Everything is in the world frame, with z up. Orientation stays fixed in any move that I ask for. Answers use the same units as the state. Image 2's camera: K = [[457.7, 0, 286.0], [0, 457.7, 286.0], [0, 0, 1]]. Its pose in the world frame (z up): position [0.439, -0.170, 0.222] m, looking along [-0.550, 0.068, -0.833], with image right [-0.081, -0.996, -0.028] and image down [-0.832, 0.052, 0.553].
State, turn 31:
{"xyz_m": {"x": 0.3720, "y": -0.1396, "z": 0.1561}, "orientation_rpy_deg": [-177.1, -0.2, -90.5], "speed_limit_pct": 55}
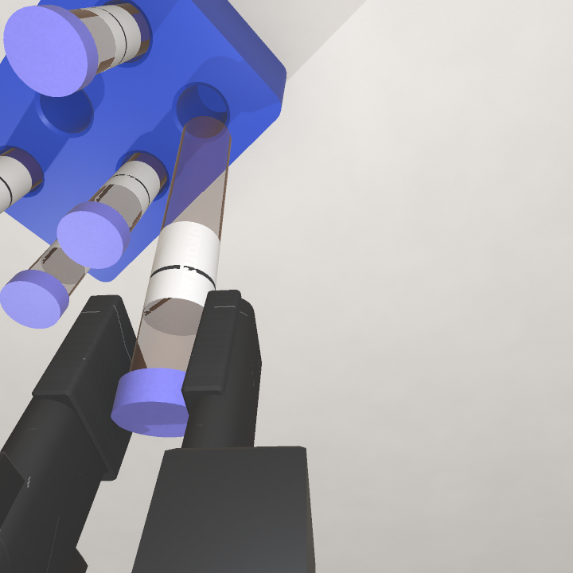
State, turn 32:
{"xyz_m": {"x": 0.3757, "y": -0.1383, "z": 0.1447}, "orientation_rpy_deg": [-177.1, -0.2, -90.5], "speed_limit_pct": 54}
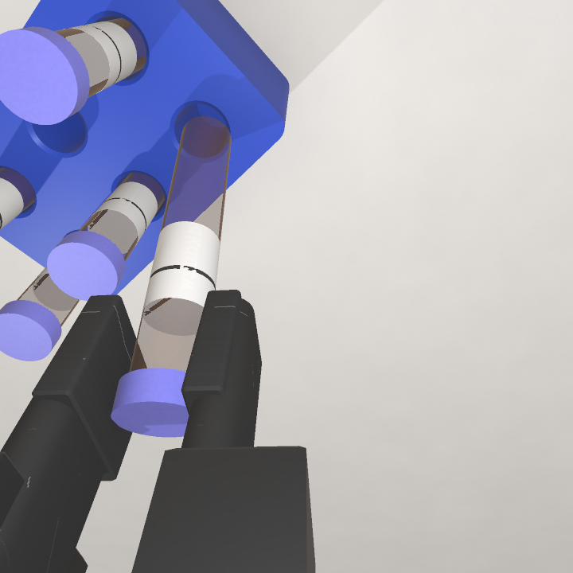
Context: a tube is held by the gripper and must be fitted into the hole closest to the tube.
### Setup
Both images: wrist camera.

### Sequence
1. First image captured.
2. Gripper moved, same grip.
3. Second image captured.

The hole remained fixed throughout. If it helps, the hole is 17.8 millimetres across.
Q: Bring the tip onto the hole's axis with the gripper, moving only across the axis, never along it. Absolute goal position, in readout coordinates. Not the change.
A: {"x": 0.3750, "y": -0.1345, "z": 0.1447}

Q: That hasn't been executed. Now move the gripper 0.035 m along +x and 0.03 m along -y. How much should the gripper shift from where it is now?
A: {"x": 0.0350, "y": -0.0300, "z": 0.0000}

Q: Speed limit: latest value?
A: 54%
